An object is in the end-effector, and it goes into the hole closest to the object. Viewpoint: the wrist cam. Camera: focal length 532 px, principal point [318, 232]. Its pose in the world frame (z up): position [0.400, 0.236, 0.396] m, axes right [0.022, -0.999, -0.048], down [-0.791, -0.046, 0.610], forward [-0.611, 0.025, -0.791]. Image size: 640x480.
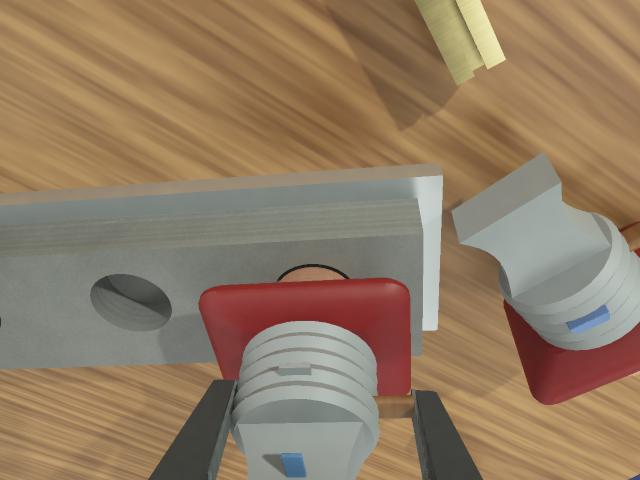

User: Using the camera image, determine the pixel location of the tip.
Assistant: [314, 296]
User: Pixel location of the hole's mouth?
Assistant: [314, 295]
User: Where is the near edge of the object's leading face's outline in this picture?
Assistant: [317, 267]
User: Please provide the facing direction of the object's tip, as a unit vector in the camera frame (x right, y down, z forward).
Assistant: [0.05, -0.61, 0.79]
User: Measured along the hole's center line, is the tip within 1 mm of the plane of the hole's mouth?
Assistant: Yes
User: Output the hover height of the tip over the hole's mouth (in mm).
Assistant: 0 mm
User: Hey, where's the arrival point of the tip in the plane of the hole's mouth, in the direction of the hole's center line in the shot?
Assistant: [314, 296]
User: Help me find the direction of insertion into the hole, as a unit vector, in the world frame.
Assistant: [0.00, 0.00, -1.00]
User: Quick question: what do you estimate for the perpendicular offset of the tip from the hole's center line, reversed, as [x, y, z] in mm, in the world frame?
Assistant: [0.1, 0.0, 0.0]
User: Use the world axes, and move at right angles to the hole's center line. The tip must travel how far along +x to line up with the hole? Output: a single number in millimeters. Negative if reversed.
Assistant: 0
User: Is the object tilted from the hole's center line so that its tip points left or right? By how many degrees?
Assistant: 0 deg
